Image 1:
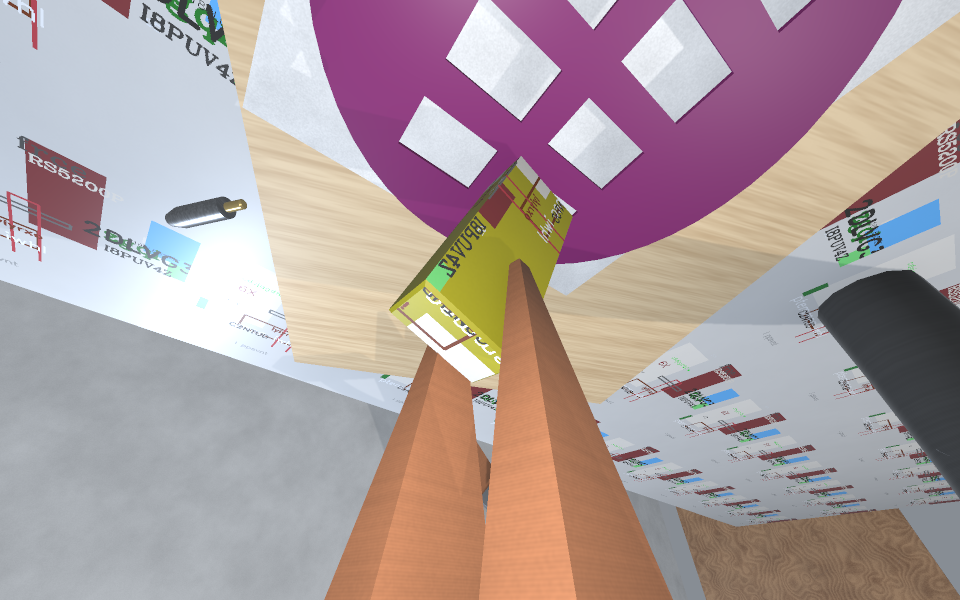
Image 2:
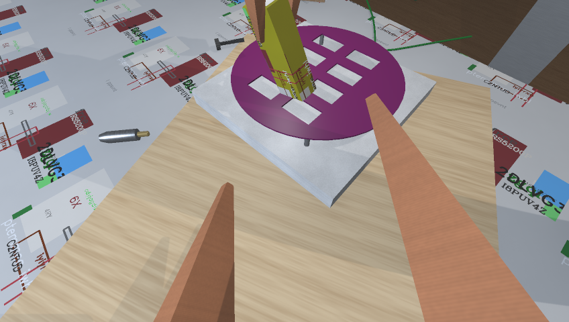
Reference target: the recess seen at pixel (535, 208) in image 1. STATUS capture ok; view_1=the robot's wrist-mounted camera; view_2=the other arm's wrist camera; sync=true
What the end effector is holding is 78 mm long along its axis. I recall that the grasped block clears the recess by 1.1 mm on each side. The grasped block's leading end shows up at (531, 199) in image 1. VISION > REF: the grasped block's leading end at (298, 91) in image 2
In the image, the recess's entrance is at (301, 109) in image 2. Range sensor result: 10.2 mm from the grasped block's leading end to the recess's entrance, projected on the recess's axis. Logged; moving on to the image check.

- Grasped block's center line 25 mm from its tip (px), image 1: (513, 231)
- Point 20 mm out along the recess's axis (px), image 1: (541, 237)
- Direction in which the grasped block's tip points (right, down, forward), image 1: [0.35, -0.64, 0.68]
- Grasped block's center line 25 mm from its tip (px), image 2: (288, 67)
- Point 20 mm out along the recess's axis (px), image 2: (302, 92)
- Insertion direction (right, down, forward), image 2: [0.01, 0.55, 0.83]
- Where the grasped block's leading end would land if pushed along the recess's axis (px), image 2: (297, 100)
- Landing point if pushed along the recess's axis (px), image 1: (528, 186)
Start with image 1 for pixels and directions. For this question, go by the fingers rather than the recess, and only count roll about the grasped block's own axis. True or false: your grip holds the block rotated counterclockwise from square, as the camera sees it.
True
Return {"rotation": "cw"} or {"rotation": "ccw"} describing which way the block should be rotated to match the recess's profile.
{"rotation": "ccw"}
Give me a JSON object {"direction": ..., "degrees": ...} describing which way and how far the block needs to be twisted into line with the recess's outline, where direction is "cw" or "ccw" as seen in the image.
{"direction": "ccw", "degrees": 4}
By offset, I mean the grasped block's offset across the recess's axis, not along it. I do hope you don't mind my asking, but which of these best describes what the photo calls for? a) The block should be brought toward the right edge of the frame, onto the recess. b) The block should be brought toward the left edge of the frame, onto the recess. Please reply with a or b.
a
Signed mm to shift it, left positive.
-1.3 mm
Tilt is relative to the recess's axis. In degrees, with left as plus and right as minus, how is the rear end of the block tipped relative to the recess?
+18°
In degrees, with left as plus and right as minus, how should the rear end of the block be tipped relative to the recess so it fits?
-18°
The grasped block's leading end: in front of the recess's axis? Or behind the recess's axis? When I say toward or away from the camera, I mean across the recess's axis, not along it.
In front
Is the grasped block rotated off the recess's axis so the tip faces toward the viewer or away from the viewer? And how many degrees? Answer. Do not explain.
11° away
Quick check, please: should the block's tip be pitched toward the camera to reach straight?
Yes
